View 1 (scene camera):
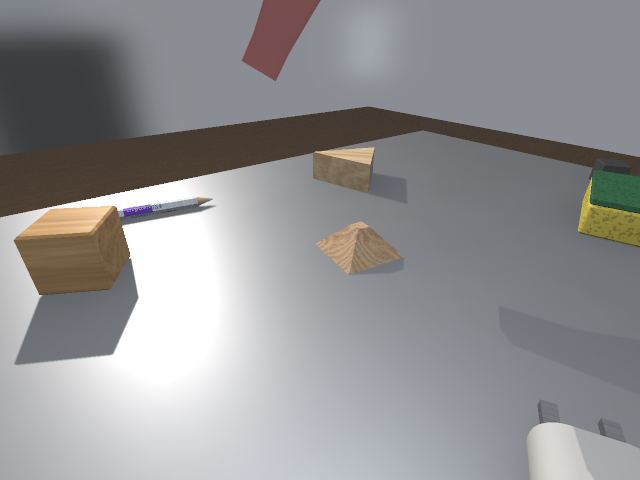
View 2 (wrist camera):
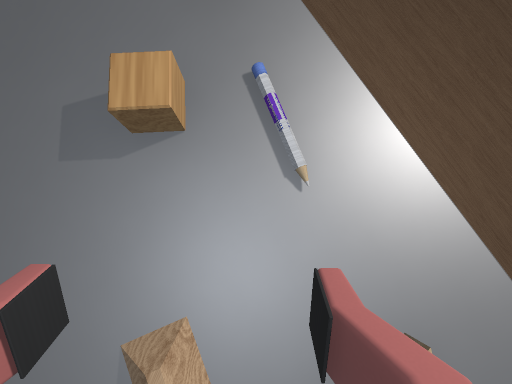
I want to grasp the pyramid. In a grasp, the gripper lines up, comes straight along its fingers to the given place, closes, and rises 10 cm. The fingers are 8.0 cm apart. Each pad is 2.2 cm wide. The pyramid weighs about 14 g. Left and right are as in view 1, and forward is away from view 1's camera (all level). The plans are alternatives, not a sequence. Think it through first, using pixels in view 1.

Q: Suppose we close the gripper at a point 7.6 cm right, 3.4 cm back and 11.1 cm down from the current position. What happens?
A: Open fingertips: [356, 206] and [377, 253]
Their height above the table: 2.0 cm
Way in: clear.
The fingers overlap it by 0.3 cm from their tips.
They meet a corner or a slope.
That's too steep for friction to hold.
Answer: It slips out of the fingers as they lift.

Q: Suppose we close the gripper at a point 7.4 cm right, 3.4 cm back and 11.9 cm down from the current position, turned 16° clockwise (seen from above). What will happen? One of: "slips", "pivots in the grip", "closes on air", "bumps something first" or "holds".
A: Open fingertips: [356, 263] and [365, 215]
Their height above the table: 1.2 cm
Way in: clear.
The fingers overlap it by 1.1 cm from their tips.
They meet a corner or a slope.
That's too steep for friction to hold.
Answer: slips
